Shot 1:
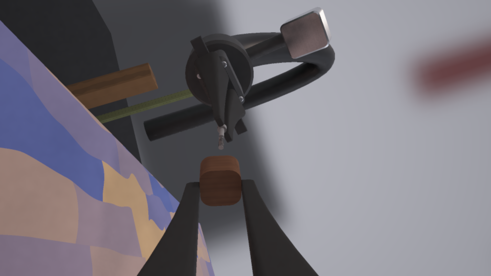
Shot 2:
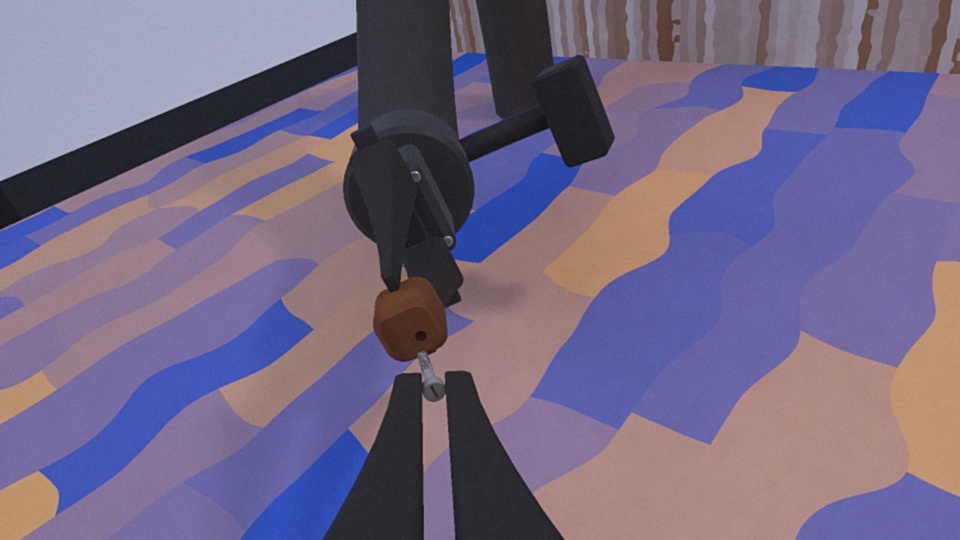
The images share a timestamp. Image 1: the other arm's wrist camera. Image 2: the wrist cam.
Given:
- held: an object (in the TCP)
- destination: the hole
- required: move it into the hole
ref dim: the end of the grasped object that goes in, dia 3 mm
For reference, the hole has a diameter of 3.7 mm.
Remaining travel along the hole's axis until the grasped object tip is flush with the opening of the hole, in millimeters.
18 mm
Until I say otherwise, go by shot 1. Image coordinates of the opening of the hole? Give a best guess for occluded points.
(215, 166)
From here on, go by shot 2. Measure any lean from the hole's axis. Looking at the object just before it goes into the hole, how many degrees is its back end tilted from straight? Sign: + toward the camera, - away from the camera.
+7°
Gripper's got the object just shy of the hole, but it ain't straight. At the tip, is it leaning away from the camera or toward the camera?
Away
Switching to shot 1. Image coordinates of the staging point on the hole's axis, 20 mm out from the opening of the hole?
(215, 149)
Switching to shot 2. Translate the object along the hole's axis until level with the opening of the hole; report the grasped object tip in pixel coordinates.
(421, 325)
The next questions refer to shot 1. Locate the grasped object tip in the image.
(220, 147)
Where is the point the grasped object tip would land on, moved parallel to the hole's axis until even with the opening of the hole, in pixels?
(221, 163)
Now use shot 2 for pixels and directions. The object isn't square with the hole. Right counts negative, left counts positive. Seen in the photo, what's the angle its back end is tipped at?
-7°
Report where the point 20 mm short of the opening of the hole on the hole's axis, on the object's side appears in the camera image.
(422, 372)
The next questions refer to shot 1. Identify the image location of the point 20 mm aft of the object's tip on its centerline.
(221, 128)
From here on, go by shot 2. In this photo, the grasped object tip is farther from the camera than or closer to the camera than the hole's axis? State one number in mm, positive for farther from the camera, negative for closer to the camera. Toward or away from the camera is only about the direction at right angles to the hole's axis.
-4
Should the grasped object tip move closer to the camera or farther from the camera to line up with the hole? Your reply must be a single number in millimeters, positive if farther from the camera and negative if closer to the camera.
4
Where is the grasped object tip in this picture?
(422, 356)
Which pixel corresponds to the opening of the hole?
(421, 336)
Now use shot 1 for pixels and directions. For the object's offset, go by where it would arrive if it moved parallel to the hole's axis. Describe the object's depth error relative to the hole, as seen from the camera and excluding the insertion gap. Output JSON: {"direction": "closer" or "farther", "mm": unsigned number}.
{"direction": "closer", "mm": 2}
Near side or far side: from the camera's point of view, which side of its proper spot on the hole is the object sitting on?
Near side
